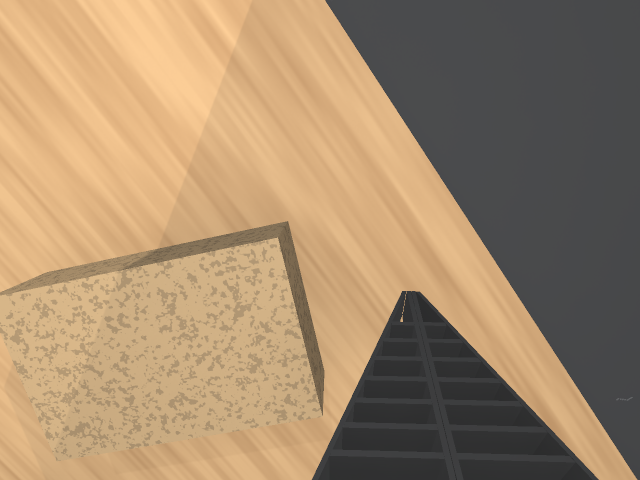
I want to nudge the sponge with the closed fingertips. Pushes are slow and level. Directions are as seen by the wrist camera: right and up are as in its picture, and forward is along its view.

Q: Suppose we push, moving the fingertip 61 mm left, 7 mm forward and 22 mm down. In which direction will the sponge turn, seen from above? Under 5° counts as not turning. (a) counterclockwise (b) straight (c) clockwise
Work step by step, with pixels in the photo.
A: The push goes from [408, 304] to [254, 355].
In the photo, it goes mostly left.
The center of mass is at [174, 339].
The push's line passes below the center of mass.
Pushing left, below the center of mass, turns it clockwise.
Answer: c

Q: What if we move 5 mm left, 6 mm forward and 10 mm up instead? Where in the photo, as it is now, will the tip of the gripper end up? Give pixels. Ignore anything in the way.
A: [393, 278]
